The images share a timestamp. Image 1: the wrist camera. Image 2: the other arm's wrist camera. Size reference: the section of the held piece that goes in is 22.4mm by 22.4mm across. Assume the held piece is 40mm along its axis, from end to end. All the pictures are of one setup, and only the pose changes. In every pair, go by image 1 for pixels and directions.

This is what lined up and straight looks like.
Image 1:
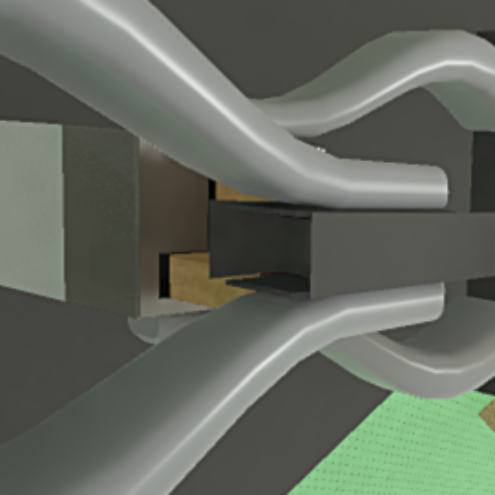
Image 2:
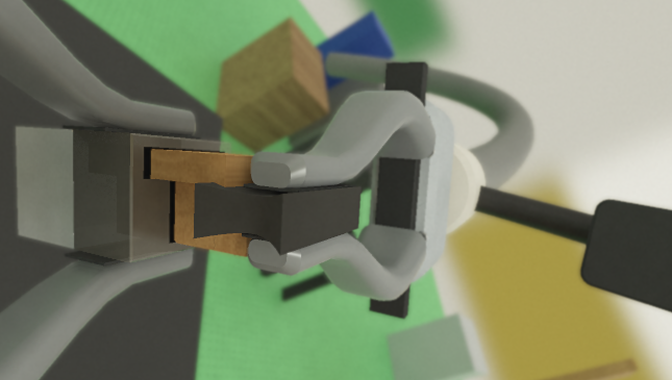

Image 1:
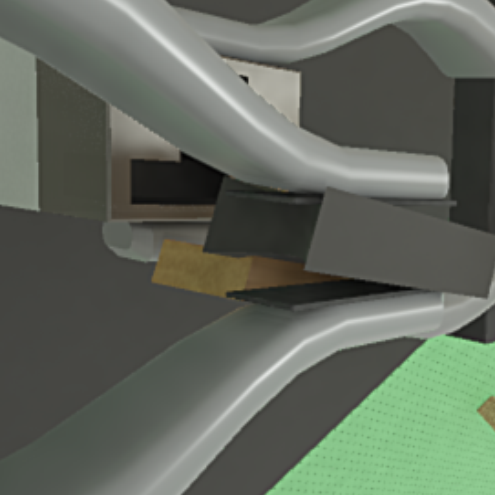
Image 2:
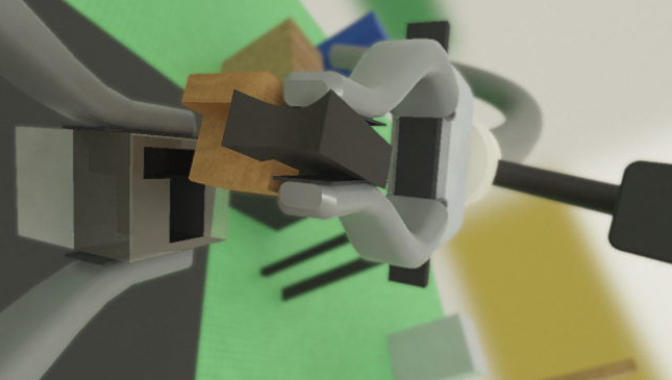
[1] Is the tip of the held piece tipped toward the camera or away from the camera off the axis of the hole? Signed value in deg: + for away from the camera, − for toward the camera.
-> 0

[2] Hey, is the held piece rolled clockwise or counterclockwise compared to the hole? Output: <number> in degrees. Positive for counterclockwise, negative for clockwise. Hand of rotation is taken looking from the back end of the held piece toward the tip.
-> -14

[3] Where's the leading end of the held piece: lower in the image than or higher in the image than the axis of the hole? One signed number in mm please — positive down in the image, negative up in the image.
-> 14

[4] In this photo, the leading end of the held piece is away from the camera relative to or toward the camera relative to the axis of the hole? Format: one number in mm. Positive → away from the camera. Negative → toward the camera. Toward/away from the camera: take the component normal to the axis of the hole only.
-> 1
